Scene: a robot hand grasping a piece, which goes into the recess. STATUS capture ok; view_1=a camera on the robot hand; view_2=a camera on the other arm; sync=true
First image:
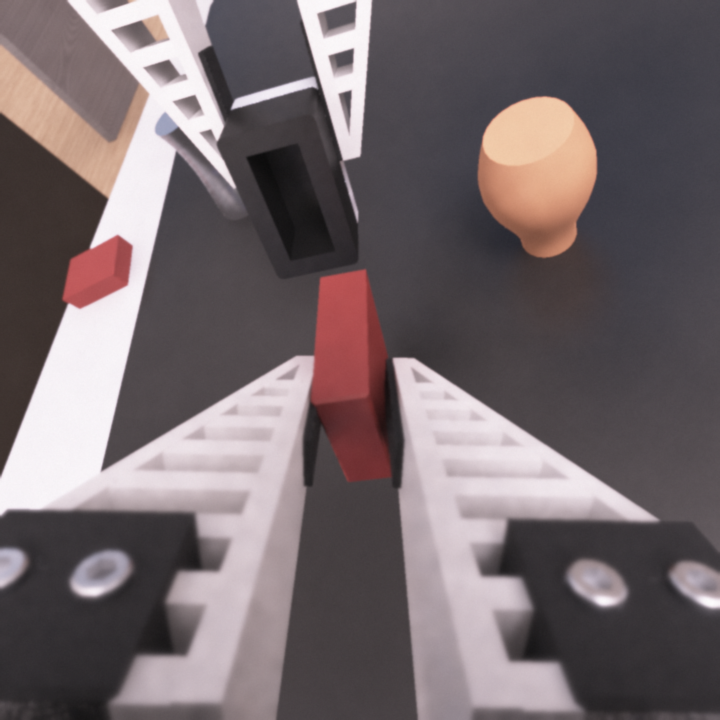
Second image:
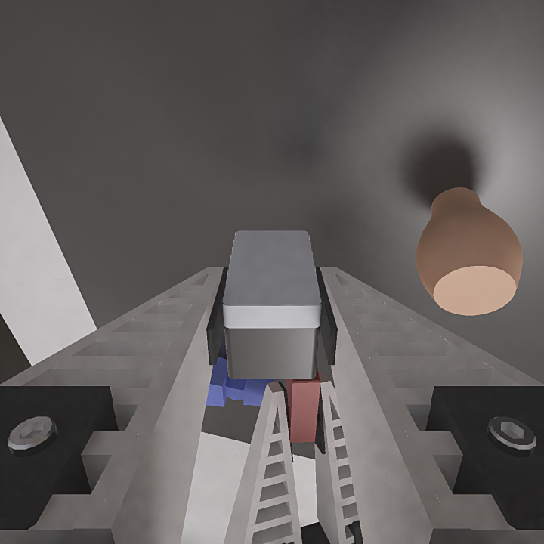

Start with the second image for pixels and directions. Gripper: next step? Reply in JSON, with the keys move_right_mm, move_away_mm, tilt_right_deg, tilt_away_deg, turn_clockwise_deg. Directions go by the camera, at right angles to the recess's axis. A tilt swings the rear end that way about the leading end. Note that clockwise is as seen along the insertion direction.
{"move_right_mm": -10.7, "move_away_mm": -17.3, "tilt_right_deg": 0, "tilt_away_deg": 0, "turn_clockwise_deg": -2}
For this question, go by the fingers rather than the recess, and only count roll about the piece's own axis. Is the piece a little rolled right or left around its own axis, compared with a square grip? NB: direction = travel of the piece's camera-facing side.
Left
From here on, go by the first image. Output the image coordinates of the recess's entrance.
[294, 207]
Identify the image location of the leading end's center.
[356, 318]
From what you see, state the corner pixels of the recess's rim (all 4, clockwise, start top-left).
[245, 156], [298, 143], [335, 251], [290, 261]
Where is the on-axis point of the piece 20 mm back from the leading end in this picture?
[356, 384]
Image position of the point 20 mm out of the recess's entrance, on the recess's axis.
[286, 254]
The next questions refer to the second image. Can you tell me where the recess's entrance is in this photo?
[271, 329]
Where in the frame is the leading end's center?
[302, 354]
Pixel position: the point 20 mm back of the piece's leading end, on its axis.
[300, 391]
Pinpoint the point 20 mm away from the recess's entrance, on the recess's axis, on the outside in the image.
[271, 375]
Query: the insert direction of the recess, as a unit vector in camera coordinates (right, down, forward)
[0.00, -0.85, -0.52]
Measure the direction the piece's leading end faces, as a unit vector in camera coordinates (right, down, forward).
[0.00, -0.86, -0.52]
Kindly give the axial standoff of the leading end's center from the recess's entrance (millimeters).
26.5
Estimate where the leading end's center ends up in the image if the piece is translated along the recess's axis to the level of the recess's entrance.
[305, 298]
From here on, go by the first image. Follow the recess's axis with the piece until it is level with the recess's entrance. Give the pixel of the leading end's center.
[356, 252]
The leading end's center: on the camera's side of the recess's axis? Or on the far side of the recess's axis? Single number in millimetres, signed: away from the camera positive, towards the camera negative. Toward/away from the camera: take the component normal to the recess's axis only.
11.5
